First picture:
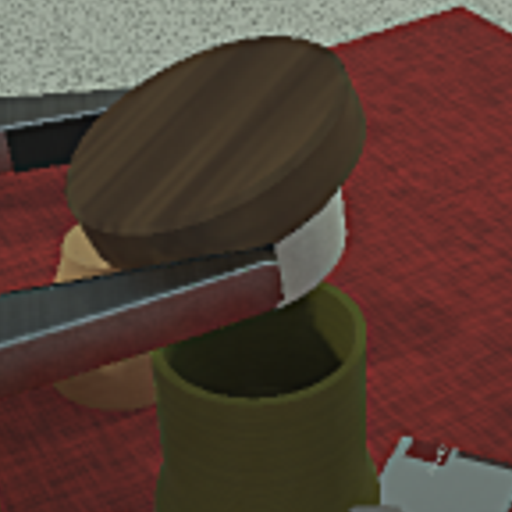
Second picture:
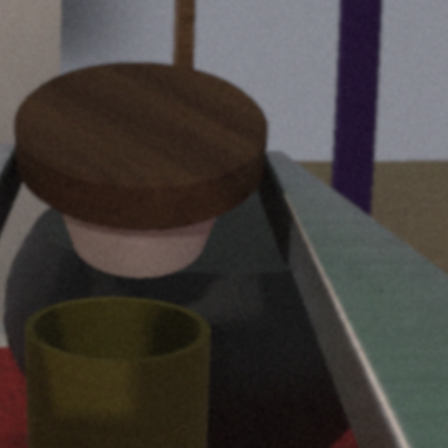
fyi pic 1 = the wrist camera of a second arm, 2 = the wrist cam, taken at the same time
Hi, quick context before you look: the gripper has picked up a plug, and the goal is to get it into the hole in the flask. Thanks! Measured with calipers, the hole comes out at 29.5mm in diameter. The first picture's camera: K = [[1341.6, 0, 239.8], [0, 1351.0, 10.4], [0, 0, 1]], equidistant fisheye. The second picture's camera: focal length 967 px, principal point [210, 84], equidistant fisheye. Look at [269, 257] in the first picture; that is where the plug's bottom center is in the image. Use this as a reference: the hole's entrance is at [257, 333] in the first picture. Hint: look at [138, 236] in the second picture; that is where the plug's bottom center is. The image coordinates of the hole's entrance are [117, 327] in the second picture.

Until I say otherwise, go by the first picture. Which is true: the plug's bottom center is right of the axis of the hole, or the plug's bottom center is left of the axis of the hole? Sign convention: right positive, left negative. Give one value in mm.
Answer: 2
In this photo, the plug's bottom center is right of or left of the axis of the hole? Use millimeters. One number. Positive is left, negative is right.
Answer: -2
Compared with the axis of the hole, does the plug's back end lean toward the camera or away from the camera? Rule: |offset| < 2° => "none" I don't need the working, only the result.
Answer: Toward
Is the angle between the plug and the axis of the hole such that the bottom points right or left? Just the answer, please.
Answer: Right
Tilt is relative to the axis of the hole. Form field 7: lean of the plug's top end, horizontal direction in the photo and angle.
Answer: Left, 20°
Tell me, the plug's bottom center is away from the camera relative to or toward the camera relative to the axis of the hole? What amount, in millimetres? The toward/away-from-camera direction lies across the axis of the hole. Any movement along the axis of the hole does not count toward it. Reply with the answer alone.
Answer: Toward, 3 mm
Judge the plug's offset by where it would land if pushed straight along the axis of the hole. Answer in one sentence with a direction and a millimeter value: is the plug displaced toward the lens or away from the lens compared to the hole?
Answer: It is displaced 3 mm toward the lens.
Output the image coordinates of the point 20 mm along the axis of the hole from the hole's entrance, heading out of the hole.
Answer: [251, 222]
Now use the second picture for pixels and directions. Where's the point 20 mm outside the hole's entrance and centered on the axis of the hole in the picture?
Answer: [118, 217]
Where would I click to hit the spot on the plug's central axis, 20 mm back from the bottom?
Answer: [140, 136]
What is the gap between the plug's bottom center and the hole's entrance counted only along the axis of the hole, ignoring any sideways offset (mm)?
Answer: 16 mm
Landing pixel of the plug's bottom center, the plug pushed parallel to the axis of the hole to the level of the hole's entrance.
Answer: [137, 323]
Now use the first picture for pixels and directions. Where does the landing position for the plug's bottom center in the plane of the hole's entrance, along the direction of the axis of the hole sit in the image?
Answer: [274, 346]
